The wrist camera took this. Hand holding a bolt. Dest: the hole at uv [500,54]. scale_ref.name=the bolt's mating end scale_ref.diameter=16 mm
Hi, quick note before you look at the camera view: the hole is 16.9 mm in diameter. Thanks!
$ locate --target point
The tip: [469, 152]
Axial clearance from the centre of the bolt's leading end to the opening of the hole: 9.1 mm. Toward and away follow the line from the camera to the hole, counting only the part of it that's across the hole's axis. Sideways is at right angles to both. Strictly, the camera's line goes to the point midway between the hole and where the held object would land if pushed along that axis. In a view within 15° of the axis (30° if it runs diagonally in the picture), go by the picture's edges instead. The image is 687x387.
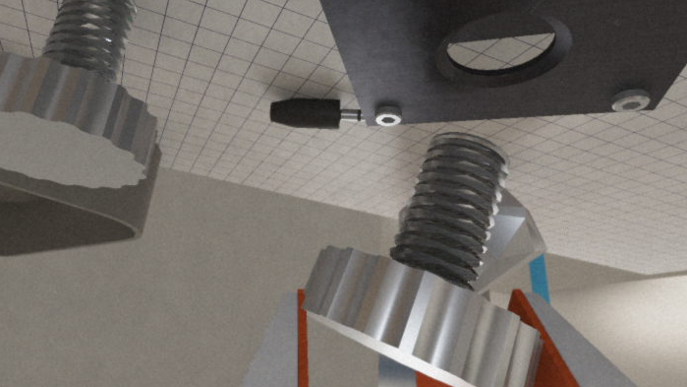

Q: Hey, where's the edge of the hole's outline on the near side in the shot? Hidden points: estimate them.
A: [499, 21]
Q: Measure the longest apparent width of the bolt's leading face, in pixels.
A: 78 px
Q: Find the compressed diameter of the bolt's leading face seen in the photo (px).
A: 33 px
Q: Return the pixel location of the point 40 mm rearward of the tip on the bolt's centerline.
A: [401, 356]
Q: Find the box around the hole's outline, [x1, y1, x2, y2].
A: [447, 20, 557, 81]
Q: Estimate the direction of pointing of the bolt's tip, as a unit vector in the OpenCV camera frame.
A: [0.41, -0.84, 0.36]
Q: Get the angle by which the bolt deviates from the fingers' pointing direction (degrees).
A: 47°
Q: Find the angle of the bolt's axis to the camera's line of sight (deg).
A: 63°
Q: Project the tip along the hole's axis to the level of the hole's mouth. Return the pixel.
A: [466, 111]
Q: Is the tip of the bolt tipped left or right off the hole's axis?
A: Right
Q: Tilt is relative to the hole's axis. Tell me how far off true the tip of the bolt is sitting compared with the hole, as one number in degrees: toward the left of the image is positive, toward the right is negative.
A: -18°
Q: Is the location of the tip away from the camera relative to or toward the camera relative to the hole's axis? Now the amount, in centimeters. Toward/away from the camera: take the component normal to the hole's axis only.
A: Away, 1.86 cm
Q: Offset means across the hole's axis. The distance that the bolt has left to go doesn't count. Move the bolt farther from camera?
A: No
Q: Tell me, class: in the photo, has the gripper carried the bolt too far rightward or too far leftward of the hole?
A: It has carried it too far leftward.
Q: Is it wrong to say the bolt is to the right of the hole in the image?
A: Yes
